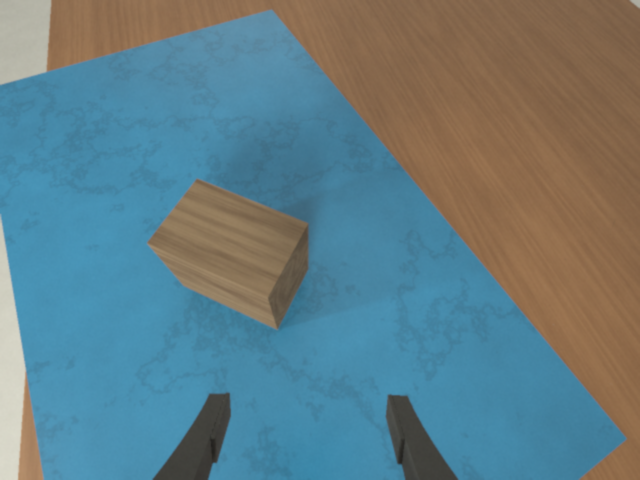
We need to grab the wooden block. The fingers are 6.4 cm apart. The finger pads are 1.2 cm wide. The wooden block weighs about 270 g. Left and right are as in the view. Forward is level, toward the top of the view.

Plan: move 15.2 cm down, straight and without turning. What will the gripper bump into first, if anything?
The table

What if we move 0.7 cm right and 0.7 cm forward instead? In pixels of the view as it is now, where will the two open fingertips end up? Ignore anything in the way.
(249, 386) and (401, 387)

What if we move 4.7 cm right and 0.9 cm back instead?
(346, 429) and (504, 430)

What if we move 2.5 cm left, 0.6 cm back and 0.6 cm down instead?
(169, 420) and (324, 421)
